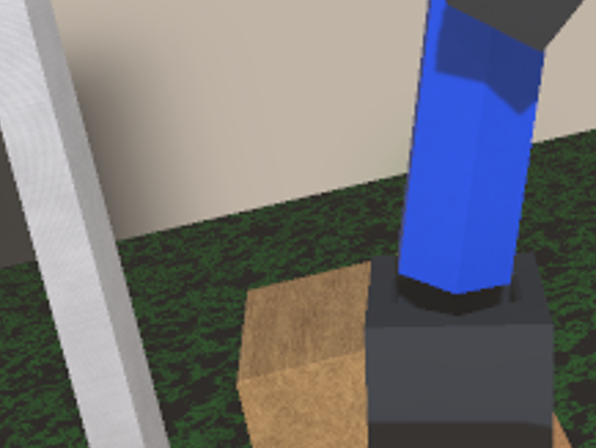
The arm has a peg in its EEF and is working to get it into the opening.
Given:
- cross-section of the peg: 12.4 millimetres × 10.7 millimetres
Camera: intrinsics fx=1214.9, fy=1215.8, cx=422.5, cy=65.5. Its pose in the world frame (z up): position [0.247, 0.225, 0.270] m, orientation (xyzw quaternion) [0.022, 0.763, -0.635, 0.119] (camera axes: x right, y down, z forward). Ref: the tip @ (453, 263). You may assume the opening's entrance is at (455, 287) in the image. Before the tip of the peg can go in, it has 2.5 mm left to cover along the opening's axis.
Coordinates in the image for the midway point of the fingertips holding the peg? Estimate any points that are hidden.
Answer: (485, 6)

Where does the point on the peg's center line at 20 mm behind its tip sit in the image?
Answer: (479, 69)

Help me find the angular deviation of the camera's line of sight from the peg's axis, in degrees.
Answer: 63.3 degrees

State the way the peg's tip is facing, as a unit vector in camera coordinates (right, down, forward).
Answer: [-0.11, 0.95, 0.30]

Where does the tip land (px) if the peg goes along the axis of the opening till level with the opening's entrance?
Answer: (453, 287)

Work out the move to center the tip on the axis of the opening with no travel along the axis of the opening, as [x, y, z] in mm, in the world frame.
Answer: [-0.2, 0.0, 0.0]

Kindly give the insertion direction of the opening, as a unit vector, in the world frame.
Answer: [0.19, 0.00, -0.98]

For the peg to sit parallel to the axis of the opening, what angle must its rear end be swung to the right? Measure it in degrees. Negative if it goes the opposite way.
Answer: -8.0

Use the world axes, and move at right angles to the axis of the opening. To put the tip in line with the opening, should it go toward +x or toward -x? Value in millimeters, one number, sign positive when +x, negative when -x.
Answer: -0.2

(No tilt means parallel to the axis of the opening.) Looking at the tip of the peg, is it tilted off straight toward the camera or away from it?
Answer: Away

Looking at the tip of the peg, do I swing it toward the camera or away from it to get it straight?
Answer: Toward

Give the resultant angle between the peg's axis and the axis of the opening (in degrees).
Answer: 10.4 degrees
